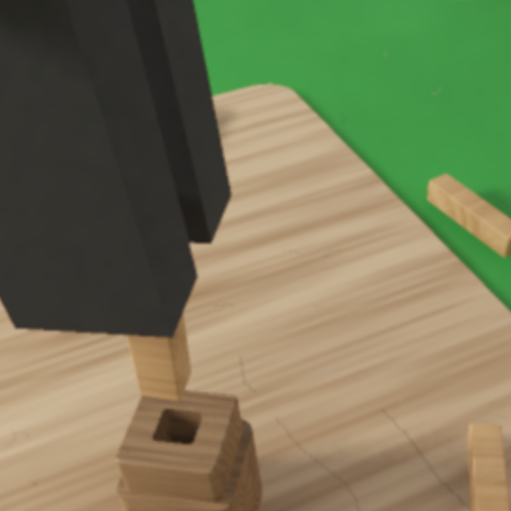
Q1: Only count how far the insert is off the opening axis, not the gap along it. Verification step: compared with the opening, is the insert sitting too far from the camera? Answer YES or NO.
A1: NO

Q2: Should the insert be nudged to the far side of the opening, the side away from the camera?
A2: Yes

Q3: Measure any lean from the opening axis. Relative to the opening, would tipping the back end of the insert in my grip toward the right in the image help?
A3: No

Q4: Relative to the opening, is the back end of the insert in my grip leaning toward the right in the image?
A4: Yes
